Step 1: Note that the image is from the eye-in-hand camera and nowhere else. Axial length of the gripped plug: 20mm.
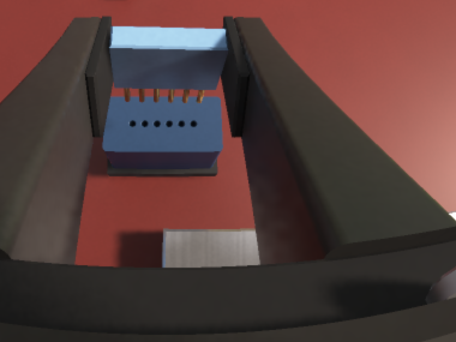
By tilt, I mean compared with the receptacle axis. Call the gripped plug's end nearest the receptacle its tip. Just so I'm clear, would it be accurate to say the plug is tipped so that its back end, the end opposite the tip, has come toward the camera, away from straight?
No
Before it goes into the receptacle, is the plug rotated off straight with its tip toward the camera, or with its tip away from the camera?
It's rotated with its tip toward the camera.
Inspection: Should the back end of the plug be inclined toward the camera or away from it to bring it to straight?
The back end should be inclined 5.2° toward the camera.
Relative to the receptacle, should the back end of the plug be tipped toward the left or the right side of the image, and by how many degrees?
Toward the left side, 1.8 degrees
